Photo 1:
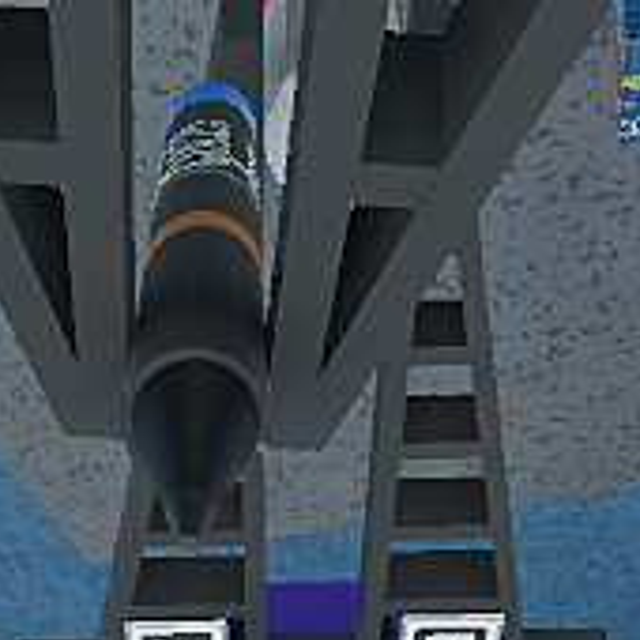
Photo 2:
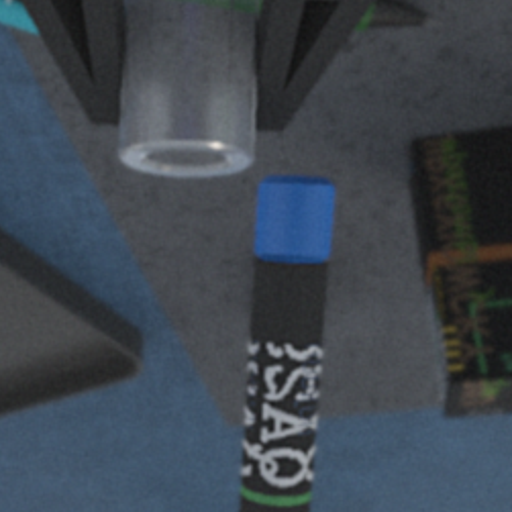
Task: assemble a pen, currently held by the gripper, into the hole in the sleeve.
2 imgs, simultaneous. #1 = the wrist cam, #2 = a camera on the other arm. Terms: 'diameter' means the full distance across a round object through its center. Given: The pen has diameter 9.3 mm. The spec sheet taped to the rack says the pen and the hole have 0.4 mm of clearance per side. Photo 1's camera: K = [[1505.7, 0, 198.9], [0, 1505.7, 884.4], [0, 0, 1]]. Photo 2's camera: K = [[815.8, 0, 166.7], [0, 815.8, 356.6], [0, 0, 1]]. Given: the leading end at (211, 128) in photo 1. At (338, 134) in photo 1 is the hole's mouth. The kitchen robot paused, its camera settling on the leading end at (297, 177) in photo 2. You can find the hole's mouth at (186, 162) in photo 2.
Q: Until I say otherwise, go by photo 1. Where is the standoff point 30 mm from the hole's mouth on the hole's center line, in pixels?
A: (351, 263)
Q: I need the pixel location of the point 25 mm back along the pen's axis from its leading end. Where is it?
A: (208, 184)
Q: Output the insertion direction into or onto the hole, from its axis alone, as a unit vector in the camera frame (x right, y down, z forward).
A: [0.02, -0.74, 0.67]
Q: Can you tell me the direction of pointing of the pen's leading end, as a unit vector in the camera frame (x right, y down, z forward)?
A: [0.02, -0.61, 0.79]
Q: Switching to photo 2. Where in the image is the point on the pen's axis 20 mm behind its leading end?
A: (286, 336)
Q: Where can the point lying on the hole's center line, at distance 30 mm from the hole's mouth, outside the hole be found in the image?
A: (178, 407)
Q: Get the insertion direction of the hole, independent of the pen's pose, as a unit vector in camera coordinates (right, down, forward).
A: [0.03, -1.00, 0.01]
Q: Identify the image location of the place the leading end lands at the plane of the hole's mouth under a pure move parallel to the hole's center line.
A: (297, 168)
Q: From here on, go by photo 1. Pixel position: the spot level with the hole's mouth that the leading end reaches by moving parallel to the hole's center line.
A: (211, 124)
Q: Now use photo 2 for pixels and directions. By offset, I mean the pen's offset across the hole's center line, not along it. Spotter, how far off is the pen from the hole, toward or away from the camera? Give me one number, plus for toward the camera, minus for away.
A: -2 mm
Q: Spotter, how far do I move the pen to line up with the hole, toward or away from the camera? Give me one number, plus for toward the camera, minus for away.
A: +2 mm
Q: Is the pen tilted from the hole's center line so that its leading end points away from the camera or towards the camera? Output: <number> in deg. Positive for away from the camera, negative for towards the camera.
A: -10
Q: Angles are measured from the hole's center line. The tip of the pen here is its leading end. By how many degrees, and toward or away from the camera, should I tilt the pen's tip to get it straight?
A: 10 degrees, away from the camera.
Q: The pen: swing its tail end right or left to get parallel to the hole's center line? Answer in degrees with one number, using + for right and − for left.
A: 1
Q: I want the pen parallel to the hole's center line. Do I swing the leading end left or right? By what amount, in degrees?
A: 1° left
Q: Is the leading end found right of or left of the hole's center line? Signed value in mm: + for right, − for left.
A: 14
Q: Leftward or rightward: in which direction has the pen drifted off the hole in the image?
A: Rightward
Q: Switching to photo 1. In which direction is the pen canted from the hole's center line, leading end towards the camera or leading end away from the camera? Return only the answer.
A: Away
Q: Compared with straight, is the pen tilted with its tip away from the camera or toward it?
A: It's tilted with its tip away from the camera.
